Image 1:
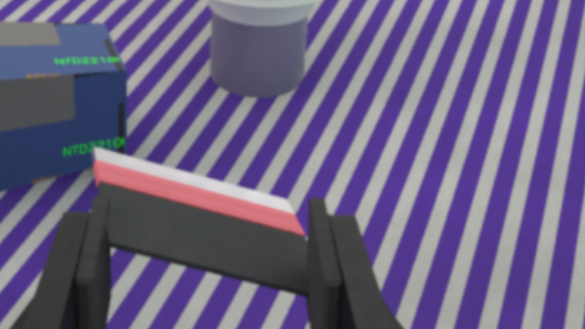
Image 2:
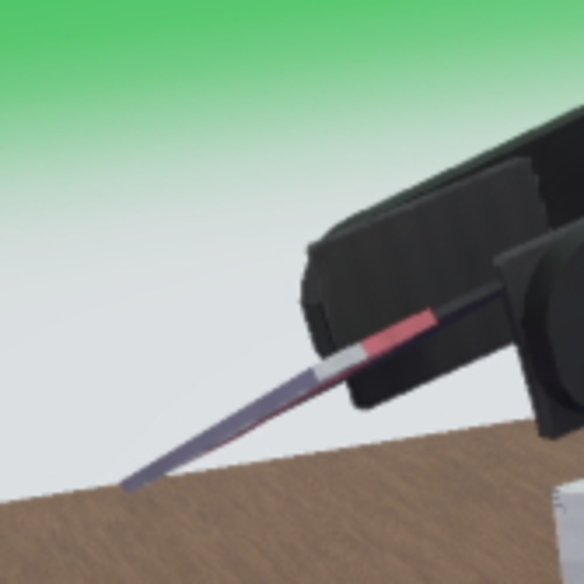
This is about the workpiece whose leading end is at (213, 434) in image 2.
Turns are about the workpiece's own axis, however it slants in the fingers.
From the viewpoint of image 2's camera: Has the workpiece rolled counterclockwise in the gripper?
yes

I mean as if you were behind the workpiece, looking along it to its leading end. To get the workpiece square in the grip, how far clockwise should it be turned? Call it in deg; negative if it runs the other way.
-19

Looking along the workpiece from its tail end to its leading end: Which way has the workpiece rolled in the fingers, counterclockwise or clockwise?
clockwise

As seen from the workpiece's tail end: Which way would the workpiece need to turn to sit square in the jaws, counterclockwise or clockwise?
counterclockwise

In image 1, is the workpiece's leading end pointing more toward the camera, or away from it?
away
